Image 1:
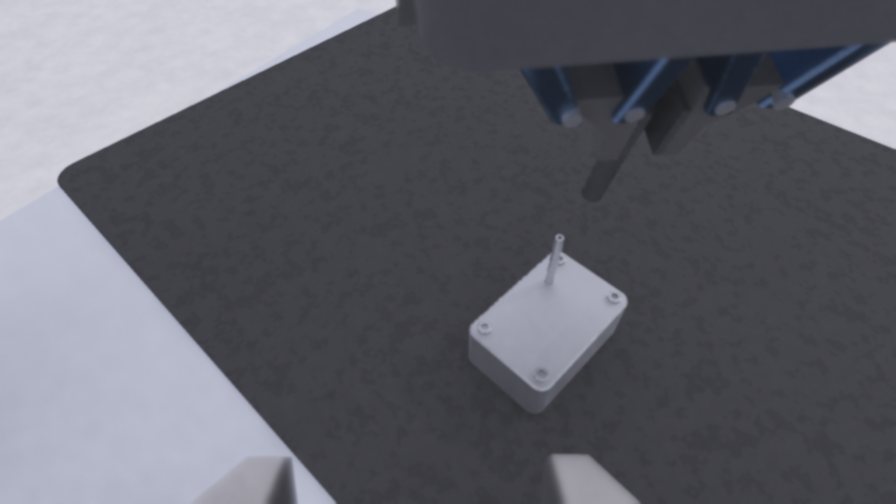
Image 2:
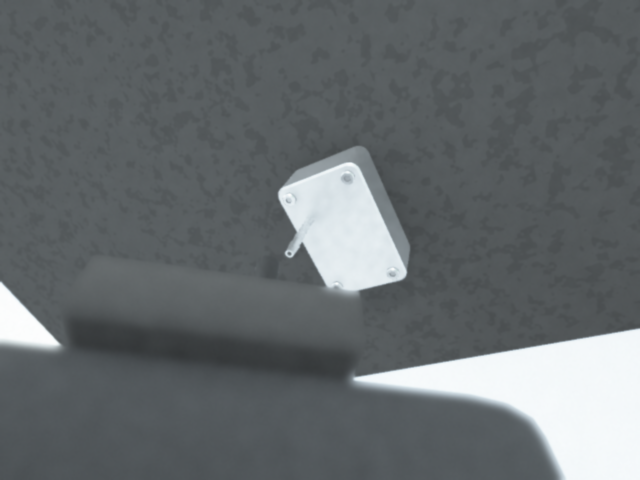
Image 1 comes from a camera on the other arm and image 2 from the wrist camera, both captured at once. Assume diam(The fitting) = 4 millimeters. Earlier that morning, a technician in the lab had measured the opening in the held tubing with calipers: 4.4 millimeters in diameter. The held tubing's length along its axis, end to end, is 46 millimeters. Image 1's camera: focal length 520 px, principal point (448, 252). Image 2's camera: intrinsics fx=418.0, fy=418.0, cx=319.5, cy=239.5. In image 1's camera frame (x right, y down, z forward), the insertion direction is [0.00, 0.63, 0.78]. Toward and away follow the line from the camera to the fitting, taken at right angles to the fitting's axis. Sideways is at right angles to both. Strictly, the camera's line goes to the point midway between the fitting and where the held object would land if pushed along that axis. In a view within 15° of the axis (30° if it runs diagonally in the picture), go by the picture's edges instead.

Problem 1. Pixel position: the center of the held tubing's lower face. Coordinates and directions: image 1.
(591, 193)
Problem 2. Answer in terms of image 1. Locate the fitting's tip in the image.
(559, 237)
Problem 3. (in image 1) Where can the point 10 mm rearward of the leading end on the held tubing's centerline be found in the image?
(600, 177)
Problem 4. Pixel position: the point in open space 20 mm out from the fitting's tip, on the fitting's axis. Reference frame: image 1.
(569, 200)
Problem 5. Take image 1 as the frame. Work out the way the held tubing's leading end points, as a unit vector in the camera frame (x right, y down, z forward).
[-0.04, 0.41, 0.91]
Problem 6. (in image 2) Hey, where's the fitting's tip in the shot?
(289, 253)
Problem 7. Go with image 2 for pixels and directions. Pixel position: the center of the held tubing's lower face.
(267, 264)
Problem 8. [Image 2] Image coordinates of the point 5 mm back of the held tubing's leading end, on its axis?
(266, 274)
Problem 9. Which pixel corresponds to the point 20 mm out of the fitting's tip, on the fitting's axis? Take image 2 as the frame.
(270, 284)
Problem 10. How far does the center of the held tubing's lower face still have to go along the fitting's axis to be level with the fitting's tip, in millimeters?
20.7 mm
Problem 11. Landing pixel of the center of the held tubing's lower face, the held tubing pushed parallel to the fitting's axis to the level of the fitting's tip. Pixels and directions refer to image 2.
(288, 233)
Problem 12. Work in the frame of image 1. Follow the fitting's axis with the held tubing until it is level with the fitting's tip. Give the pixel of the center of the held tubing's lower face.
(580, 231)
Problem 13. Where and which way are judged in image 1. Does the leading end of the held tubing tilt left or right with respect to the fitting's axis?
Left
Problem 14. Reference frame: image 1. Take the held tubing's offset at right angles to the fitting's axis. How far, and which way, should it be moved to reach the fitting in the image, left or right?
6.9 mm left
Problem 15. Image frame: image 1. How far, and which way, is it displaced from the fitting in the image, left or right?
6.9 mm right
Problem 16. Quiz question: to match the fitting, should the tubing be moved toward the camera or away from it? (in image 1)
Toward it
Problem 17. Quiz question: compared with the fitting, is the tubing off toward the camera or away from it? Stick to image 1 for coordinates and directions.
Away from it
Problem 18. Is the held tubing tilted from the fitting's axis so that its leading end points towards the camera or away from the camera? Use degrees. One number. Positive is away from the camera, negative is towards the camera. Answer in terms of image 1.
13
